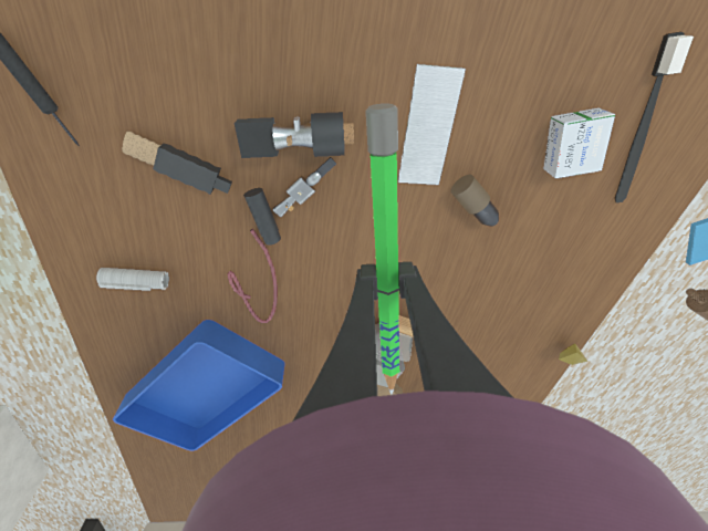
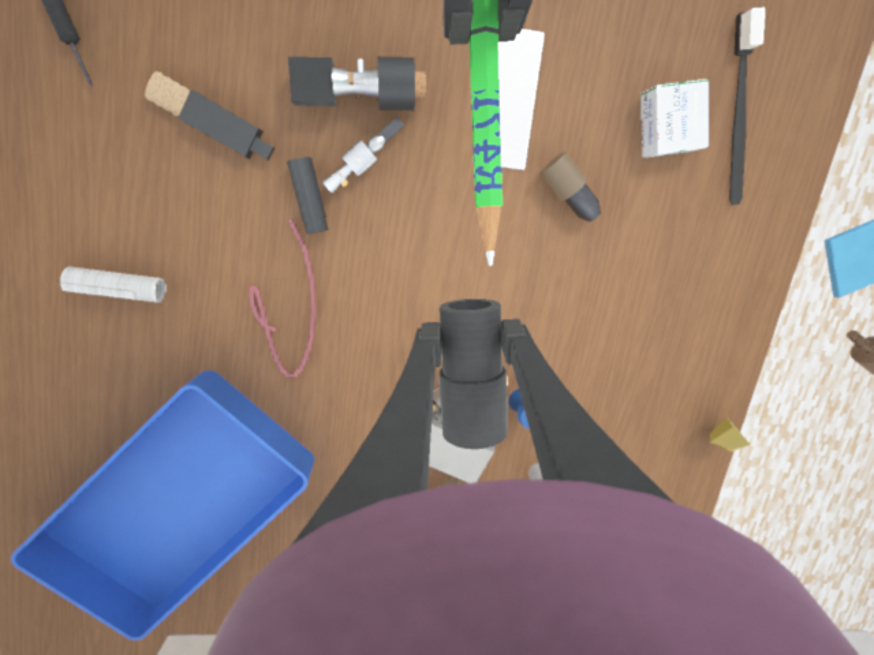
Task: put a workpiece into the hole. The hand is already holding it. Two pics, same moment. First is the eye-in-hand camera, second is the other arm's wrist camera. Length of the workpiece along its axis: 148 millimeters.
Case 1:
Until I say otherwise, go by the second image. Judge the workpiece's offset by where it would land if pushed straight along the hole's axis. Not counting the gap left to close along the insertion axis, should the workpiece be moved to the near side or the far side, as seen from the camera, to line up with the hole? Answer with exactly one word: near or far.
near
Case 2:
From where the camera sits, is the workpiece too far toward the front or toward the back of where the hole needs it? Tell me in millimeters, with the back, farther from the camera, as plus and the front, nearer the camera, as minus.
+9.5 mm
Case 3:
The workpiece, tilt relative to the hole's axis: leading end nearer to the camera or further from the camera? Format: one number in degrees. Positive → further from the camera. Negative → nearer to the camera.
-3
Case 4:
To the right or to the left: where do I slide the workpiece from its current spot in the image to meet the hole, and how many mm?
To the left, 7.7 mm
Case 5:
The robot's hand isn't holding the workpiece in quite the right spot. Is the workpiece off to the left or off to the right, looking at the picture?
It's off to the right.
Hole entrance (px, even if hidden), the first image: [376, 420]
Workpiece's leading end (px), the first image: [391, 393]
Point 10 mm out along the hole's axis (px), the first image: [375, 410]
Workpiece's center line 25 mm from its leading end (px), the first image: [390, 363]
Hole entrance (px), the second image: [469, 304]
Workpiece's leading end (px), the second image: [490, 265]
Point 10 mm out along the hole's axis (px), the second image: [468, 276]
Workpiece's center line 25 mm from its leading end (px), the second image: [488, 193]
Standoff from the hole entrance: 12.2 mm
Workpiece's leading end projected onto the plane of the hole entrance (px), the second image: [491, 298]
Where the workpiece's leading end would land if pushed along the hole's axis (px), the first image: [391, 405]
